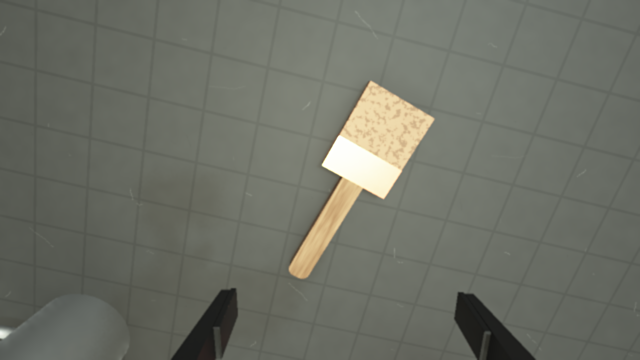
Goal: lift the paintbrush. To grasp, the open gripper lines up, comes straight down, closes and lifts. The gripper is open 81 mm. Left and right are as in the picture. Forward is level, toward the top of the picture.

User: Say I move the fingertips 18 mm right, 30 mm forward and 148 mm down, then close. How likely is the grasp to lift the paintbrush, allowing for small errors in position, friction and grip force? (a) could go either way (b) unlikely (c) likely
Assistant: b

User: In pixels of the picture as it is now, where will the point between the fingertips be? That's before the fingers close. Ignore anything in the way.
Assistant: (357, 150)

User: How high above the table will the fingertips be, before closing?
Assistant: 6 mm

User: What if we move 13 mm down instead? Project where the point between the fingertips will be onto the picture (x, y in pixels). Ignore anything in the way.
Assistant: (344, 283)

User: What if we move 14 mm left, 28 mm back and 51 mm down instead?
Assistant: (312, 288)
